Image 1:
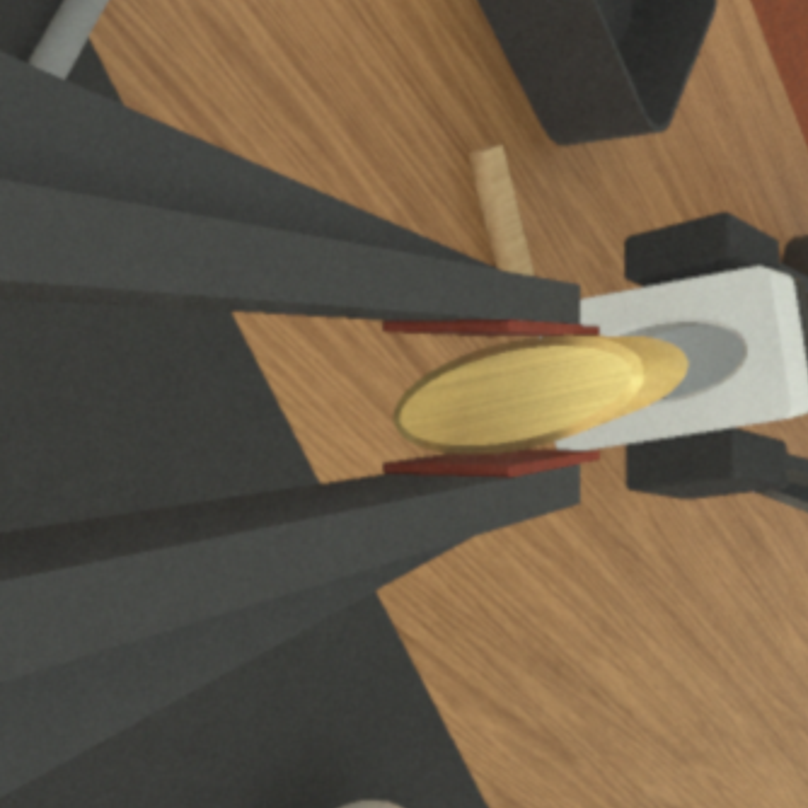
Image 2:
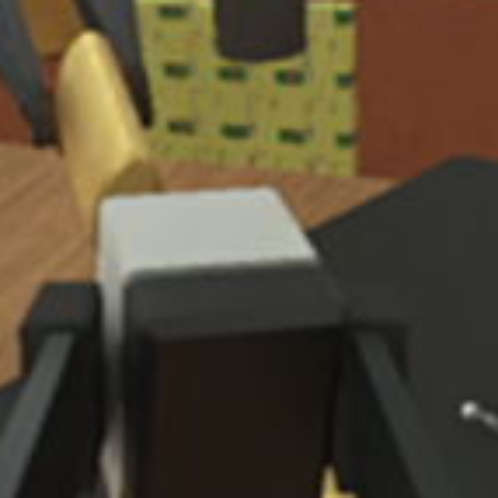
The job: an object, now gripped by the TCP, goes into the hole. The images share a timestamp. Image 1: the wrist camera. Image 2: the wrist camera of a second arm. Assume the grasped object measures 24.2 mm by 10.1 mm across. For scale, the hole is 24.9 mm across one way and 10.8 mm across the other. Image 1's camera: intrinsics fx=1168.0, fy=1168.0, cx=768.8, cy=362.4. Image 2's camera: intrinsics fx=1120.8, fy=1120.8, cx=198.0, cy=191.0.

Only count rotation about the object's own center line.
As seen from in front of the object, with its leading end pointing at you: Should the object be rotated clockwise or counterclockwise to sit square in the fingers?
counterclockwise
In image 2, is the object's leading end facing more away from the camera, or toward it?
toward
